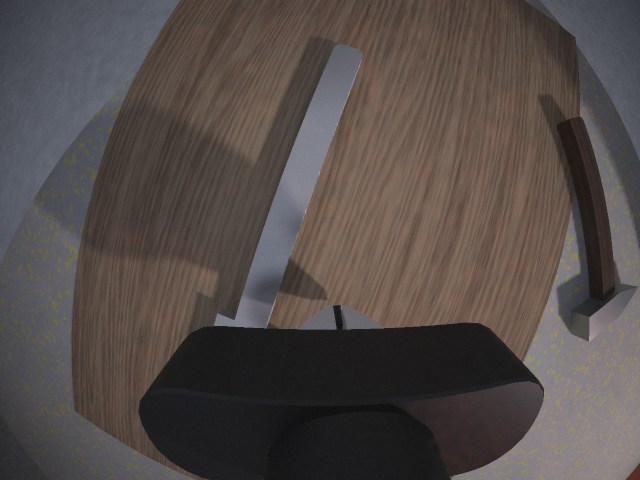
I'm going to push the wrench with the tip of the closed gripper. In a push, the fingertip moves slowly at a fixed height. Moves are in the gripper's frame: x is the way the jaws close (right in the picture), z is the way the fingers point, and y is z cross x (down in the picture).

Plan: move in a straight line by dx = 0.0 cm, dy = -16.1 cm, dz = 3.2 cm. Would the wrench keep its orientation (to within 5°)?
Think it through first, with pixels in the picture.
The push goes from [336, 308] to [336, 54].
In the picture, it goes mostly up.
The center of mass is at [281, 230].
The push's line passes right of the center of mass.
Pushing up, right of the center of mass, turns it counterclockwise.
Answer: No
